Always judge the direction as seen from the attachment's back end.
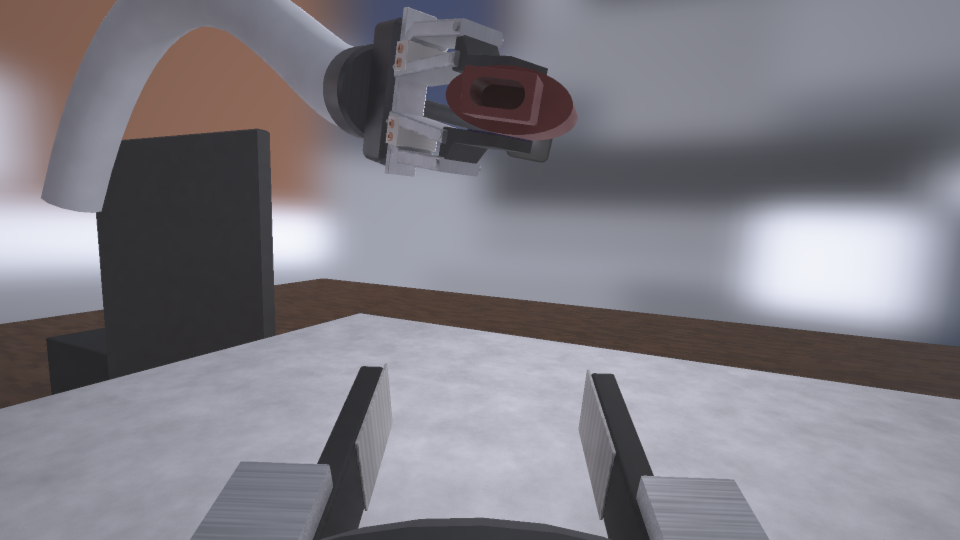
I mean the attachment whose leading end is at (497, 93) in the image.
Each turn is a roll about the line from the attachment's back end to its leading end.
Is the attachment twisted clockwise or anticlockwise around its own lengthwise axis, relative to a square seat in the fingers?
Clockwise
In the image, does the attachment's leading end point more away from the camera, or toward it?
Toward
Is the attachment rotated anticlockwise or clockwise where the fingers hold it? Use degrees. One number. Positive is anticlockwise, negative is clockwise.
-2.5
